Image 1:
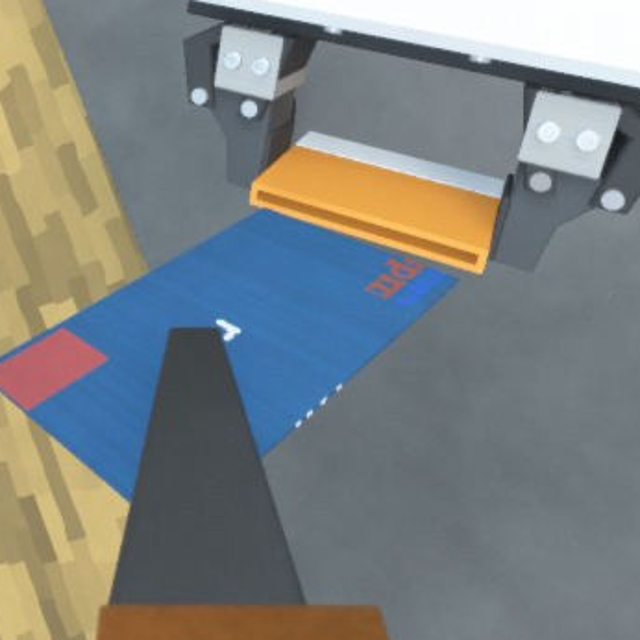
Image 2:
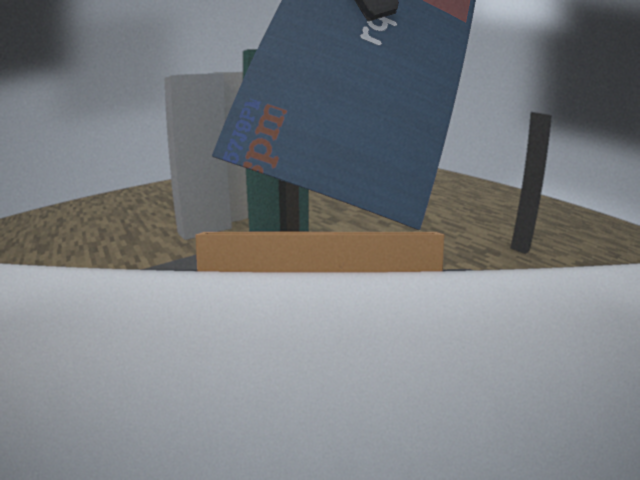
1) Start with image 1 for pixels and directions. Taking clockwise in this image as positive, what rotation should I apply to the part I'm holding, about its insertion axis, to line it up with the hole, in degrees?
+7.7°
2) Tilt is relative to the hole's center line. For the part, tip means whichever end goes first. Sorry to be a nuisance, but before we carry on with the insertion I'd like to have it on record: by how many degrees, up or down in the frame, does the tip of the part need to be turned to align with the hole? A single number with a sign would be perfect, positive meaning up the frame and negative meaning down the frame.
-5.7°
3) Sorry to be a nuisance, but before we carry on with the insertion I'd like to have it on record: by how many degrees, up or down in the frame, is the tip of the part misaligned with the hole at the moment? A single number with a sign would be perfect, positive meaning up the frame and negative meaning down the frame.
+5.7°
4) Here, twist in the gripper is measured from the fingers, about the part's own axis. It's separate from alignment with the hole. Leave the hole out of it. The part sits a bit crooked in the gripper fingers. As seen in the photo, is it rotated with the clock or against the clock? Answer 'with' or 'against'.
with
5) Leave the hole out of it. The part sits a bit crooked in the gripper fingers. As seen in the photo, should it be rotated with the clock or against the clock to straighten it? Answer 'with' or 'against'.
against
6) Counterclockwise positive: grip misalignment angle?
-1.7°
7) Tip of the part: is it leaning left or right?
Right.
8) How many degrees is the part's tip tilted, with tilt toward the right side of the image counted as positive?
19.4°
